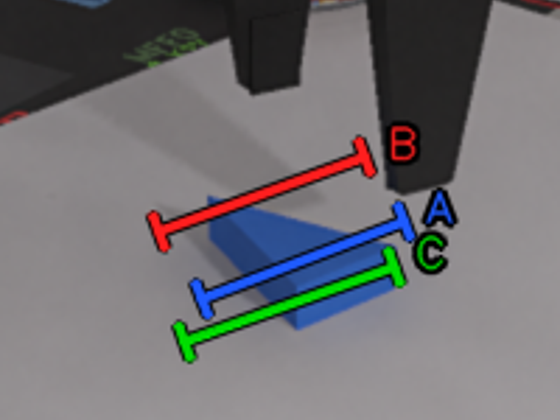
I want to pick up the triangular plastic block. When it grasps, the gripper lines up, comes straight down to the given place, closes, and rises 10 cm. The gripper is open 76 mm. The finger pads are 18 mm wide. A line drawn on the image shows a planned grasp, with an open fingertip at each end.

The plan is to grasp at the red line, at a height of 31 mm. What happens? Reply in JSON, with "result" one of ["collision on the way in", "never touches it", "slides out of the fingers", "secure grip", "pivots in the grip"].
{"result": "never touches it"}
